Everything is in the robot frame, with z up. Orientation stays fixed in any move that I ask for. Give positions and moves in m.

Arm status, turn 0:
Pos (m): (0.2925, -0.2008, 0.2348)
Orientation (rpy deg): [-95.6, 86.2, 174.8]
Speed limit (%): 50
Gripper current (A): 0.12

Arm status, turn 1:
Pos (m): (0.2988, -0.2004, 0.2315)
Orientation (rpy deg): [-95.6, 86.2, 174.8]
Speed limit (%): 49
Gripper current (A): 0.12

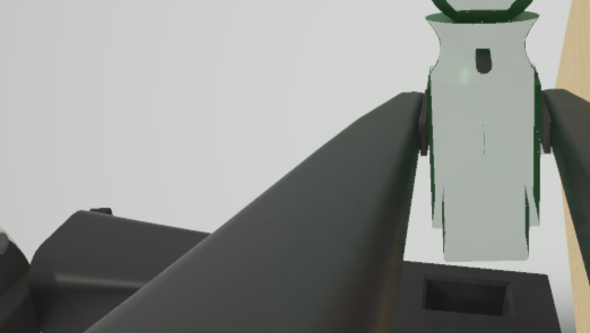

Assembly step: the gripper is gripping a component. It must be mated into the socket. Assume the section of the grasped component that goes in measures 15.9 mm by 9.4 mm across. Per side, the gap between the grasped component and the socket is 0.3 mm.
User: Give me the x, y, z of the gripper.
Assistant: (0.2988, -0.2004, 0.2315)
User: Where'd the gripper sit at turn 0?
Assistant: (0.2925, -0.2008, 0.2348)
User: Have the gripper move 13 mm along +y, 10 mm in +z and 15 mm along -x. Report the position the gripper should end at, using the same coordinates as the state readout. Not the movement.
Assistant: (0.2838, -0.1874, 0.2415)
